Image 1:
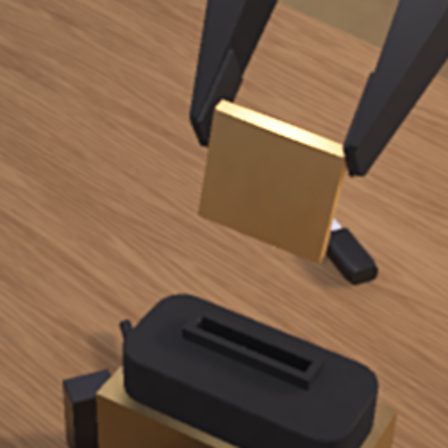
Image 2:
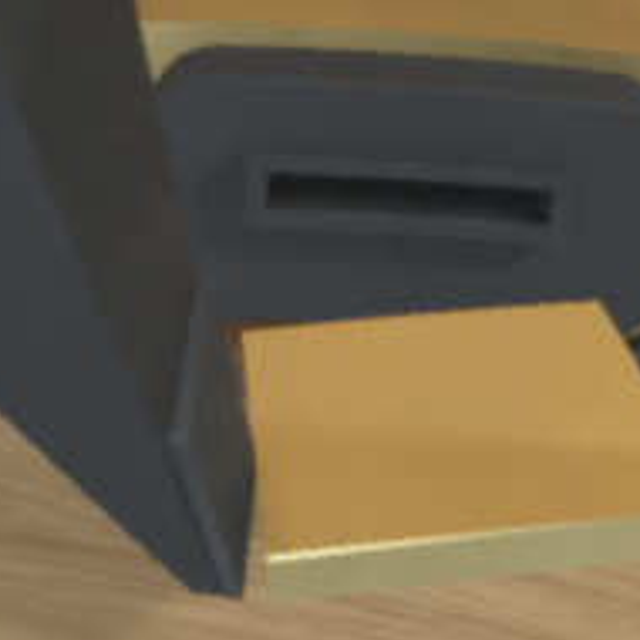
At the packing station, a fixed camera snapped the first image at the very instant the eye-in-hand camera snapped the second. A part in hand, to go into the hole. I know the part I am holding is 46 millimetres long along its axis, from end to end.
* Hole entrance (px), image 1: (252, 343)
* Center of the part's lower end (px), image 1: (260, 235)
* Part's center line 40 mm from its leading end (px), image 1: (279, 142)
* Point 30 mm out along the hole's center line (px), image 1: (256, 280)
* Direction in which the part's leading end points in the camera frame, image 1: [-0.13, 0.76, 0.64]
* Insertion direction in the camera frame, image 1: [-0.02, 0.80, 0.59]
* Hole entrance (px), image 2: (409, 199)
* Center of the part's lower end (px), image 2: (423, 334)
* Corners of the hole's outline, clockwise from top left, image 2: (266, 173), (553, 191), (548, 226), (265, 209)
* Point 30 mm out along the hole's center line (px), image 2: (417, 277)
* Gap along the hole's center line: 49.2 mm
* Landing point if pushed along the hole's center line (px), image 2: (409, 192)
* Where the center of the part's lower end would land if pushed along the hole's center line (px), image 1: (254, 341)
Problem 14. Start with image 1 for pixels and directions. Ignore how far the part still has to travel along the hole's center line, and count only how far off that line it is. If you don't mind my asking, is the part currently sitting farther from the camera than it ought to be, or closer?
farther
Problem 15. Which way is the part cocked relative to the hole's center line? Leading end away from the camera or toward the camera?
Away
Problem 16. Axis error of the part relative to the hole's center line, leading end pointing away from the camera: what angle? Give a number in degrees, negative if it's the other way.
3.0
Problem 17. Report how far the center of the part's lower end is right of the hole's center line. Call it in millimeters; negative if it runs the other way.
0.5
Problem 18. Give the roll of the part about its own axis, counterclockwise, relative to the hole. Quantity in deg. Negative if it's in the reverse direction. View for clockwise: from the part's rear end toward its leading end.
5.7
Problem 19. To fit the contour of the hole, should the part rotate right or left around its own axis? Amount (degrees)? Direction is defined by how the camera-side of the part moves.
Left, 5.7 degrees
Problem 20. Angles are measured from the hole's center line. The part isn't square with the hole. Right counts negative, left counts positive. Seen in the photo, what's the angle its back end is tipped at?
-6.2°
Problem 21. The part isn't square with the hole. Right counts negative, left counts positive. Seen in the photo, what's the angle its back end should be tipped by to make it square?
6.2°
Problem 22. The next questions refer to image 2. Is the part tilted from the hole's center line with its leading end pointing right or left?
Left
